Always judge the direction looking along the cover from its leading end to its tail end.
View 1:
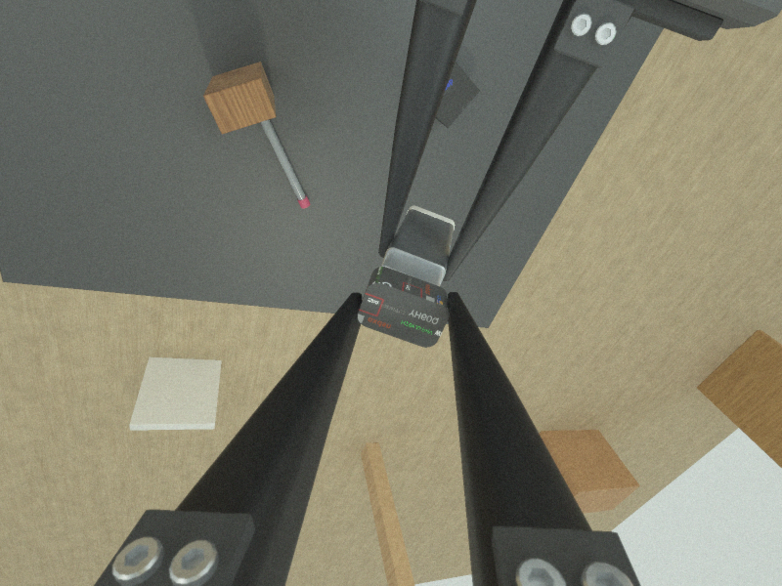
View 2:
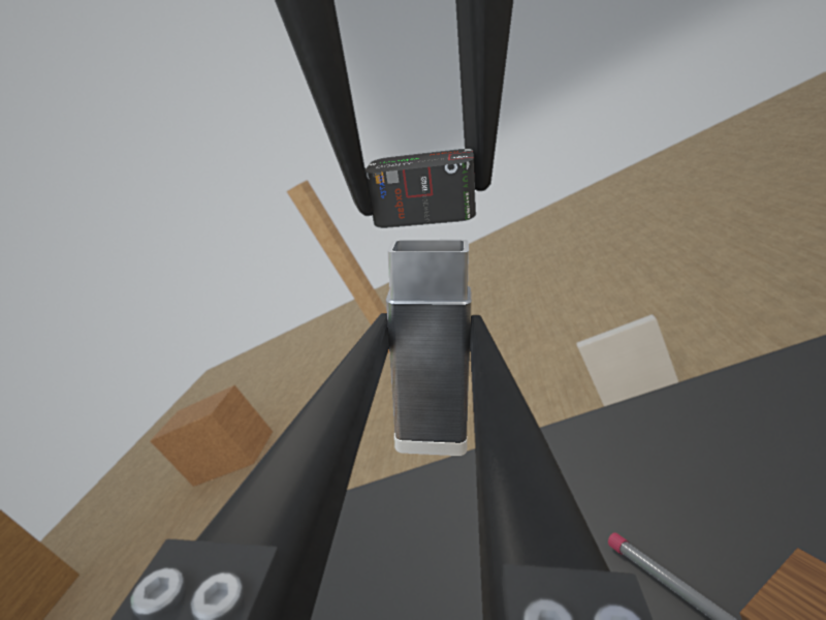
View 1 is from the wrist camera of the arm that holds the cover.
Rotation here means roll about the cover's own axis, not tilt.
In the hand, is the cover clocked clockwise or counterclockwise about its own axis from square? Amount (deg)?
Counterclockwise, 22°
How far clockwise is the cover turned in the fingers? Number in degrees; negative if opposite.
-22
